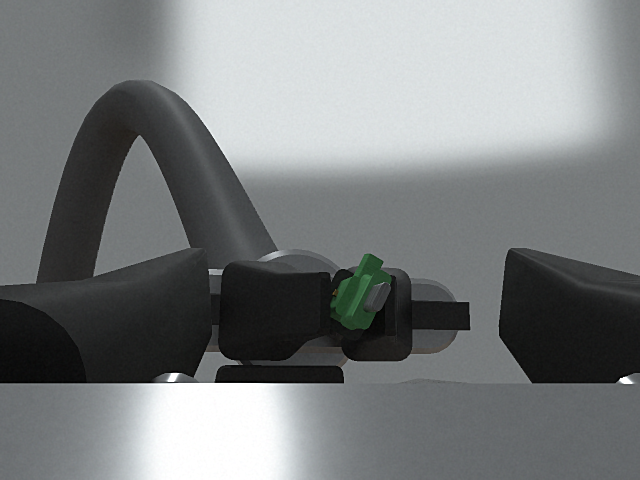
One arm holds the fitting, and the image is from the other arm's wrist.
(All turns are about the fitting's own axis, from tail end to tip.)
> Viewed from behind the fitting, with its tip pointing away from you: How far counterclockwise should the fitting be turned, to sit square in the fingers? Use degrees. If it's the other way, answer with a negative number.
-27.3
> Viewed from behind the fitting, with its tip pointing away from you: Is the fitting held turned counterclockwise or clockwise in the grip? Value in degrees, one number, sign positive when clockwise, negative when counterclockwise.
-27.3
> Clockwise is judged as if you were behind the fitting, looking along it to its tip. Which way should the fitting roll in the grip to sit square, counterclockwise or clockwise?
Clockwise
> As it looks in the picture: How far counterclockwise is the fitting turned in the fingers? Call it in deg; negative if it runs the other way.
-27.3
